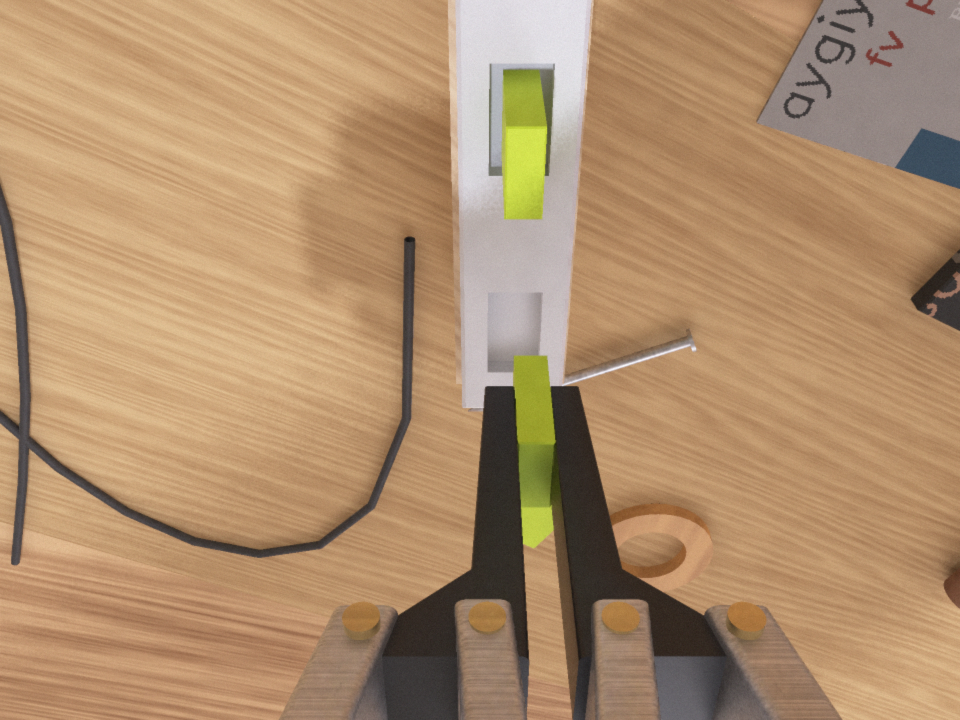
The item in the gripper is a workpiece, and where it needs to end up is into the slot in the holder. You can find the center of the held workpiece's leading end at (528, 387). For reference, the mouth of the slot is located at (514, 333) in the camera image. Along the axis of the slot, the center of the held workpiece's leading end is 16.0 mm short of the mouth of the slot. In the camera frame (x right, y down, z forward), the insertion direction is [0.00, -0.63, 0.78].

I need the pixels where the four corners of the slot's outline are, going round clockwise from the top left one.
(487, 292), (542, 292), (538, 372), (487, 372)

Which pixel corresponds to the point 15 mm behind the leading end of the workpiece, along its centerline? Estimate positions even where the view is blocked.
(532, 445)

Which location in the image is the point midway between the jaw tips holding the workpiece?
(530, 419)

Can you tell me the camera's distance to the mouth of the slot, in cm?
17.3 cm

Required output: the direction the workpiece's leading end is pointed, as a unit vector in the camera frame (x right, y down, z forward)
[0.00, -0.63, 0.78]

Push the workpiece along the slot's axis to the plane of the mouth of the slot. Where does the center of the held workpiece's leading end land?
(525, 333)

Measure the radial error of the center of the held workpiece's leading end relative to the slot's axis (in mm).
2.2
